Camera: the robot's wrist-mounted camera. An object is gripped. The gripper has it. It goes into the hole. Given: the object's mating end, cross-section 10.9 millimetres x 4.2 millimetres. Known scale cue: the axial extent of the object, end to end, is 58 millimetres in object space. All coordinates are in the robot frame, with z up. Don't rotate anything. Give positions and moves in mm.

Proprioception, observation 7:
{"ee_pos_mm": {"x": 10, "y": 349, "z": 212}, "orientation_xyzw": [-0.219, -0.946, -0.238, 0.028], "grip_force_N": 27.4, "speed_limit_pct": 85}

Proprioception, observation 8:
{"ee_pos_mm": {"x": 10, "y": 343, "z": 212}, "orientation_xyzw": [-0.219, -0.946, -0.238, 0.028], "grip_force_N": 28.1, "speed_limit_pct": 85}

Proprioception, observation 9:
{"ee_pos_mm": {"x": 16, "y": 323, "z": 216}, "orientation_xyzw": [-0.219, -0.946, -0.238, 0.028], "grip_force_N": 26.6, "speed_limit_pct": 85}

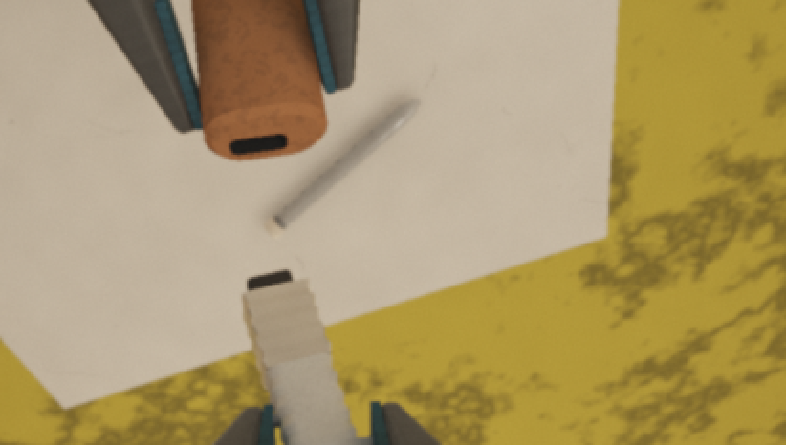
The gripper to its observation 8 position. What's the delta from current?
{"x": -6, "y": 20, "z": -4}
